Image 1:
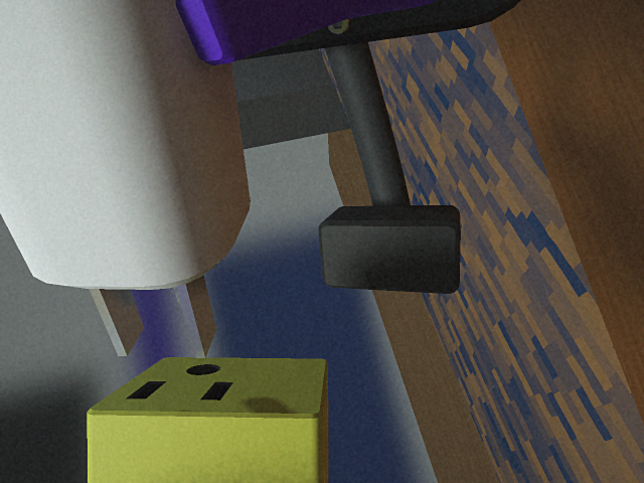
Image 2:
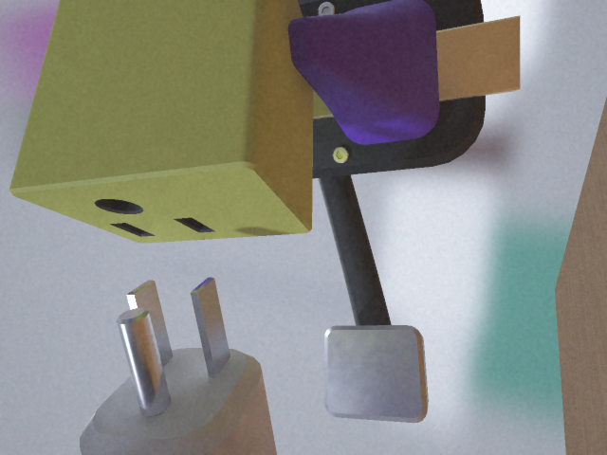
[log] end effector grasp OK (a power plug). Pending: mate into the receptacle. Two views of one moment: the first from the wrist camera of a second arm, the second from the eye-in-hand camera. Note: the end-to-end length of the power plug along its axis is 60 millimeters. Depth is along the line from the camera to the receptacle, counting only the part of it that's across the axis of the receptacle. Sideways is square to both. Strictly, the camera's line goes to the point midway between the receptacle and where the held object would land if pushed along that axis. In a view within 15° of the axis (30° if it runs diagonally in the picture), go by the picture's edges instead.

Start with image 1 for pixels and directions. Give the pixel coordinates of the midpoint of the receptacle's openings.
(193, 379)
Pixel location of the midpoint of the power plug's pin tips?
(180, 321)
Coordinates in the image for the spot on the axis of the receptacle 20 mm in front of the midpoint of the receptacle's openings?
(192, 274)
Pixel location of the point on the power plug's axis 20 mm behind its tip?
(151, 223)
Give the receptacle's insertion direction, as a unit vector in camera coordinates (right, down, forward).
[0.00, 1.00, 0.01]
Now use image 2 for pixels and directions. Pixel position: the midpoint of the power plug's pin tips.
(154, 296)
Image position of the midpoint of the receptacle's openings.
(145, 219)
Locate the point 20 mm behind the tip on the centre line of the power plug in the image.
(179, 398)
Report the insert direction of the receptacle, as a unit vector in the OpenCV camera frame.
[0.02, -0.96, 0.29]
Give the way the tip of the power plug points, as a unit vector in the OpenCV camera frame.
[-0.13, -0.96, -0.24]
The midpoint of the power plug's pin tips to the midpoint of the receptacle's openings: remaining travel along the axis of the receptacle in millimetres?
12.1 mm
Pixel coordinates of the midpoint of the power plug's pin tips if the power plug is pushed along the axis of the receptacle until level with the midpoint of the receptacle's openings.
(163, 228)
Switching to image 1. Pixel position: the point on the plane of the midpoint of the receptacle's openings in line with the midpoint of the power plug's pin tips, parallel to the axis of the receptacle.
(180, 390)
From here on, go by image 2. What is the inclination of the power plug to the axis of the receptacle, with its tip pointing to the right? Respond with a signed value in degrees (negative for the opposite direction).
-19
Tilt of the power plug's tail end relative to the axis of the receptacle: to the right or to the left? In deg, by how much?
19° right
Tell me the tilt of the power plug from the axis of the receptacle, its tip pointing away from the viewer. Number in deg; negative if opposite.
-26
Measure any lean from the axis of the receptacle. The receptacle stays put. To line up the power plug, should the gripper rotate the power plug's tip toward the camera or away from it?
Rotate the tip 26° away from the camera.
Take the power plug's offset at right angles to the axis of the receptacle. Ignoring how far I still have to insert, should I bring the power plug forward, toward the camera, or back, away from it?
I should bring it forward.
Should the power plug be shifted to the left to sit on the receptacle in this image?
Yes
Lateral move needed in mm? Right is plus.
-3.1 mm
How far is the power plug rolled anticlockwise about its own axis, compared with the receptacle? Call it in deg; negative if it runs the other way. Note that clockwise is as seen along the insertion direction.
-1
